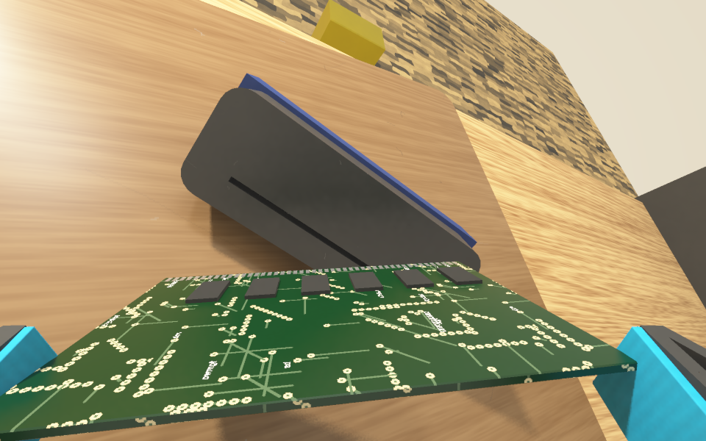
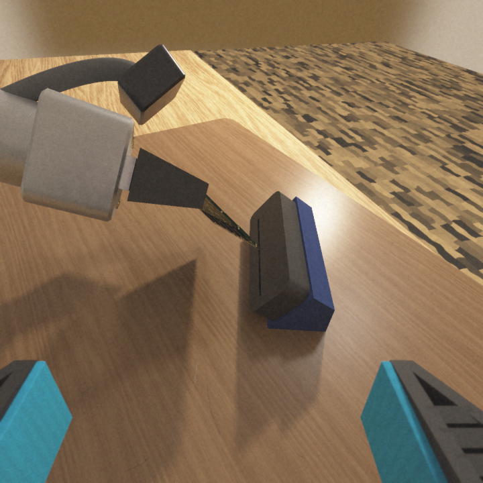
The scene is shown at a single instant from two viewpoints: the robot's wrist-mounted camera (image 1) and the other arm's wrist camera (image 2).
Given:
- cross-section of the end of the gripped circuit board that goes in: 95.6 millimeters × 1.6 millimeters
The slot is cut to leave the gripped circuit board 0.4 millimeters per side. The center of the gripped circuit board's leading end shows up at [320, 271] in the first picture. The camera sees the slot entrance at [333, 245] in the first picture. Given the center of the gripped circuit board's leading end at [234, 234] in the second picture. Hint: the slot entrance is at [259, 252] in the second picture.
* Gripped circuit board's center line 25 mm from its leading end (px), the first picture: [324, 298]
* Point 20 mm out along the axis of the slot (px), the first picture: [332, 268]
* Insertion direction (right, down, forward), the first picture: [-0.04, -0.31, 0.95]
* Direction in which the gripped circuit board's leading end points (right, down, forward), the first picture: [-0.14, -0.12, 0.98]
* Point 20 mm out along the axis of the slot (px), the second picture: [241, 242]
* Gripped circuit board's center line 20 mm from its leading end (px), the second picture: [218, 219]
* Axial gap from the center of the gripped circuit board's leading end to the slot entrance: 27.4 mm
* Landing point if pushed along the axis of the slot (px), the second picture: [259, 249]
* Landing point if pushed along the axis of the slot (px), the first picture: [324, 239]
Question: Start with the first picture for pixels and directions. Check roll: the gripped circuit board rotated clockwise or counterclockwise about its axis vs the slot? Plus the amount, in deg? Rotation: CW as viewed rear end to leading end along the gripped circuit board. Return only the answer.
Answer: 36° counterclockwise
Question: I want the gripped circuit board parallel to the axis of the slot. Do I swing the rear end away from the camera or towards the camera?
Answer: Away
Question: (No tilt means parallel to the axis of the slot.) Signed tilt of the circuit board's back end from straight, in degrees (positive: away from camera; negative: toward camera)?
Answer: -12°
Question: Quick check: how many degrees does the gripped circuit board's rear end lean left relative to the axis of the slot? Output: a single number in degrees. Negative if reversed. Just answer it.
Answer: -5
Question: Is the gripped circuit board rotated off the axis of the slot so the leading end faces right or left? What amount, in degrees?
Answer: 5° left
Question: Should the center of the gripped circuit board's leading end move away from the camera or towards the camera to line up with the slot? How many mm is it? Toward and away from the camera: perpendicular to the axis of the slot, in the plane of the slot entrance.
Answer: 2.5 mm away
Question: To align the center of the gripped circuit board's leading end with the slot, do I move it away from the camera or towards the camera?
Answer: Away
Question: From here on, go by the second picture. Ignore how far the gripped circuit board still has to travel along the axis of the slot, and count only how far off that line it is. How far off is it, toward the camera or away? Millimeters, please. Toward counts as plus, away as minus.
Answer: -3.8 mm
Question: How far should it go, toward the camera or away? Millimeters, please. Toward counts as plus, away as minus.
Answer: +3.8 mm
